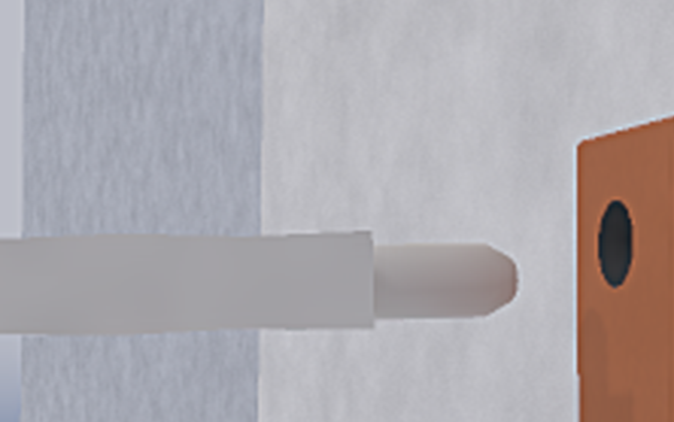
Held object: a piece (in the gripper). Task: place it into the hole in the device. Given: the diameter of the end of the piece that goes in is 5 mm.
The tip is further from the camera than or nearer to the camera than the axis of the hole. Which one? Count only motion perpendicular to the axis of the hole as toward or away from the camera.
Further
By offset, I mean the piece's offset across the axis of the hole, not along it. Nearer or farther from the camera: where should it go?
nearer
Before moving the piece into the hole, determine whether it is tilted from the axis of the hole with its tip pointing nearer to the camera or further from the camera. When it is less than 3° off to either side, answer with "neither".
Further
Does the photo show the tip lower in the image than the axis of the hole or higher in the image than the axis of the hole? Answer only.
Lower
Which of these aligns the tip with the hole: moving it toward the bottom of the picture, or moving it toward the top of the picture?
Up
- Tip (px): (505, 279)
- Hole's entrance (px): (615, 243)
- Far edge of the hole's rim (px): (597, 244)
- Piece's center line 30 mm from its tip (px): (74, 287)
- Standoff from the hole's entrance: 6 mm
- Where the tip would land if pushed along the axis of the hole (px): (594, 279)
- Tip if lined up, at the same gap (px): (523, 244)
